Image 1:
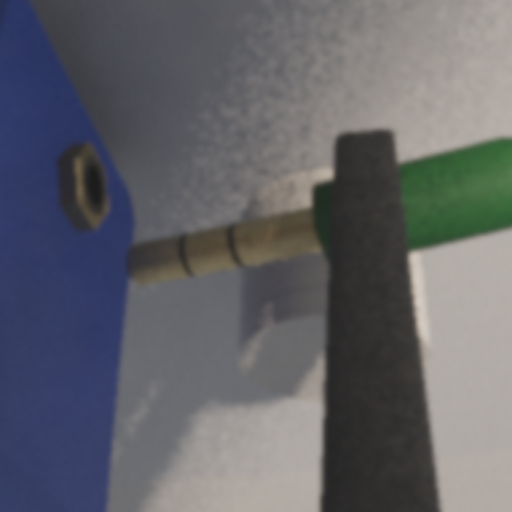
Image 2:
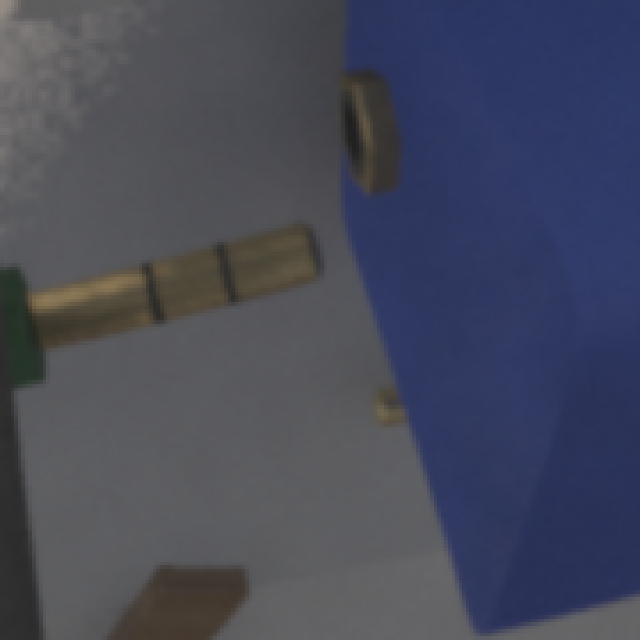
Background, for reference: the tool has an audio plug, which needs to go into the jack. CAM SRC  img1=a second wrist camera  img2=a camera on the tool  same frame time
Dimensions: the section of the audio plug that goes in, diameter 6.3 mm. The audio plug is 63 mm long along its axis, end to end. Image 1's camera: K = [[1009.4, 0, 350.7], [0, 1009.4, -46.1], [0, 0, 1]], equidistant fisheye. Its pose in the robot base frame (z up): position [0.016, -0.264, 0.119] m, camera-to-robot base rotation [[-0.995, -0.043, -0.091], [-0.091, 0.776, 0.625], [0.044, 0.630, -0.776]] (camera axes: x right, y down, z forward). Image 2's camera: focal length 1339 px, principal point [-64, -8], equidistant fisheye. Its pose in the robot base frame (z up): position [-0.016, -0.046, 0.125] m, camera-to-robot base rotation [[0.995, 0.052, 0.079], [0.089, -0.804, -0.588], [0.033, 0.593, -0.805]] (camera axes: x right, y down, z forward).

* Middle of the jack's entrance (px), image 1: [94, 185]
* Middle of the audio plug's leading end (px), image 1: [132, 266]
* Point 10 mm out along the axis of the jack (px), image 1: [154, 178]
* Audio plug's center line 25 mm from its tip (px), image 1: [292, 233]
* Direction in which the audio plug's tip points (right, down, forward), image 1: [-0.95, 0.27, 0.16]
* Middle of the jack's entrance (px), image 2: [352, 133]
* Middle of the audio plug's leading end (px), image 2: [318, 248]
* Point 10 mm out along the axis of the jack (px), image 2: [264, 149]
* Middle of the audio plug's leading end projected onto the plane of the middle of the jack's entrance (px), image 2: [392, 234]
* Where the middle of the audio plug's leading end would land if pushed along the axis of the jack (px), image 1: [83, 270]
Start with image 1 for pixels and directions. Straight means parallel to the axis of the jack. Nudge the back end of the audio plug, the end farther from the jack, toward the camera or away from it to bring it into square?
Away from it
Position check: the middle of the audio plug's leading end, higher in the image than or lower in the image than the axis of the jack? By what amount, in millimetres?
12.8 mm lower
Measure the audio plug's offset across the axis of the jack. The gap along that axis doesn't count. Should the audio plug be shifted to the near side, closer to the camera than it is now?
No
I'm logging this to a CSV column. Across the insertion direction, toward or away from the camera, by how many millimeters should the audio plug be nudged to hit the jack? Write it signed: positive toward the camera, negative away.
-9.2
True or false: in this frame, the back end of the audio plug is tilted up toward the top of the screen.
True
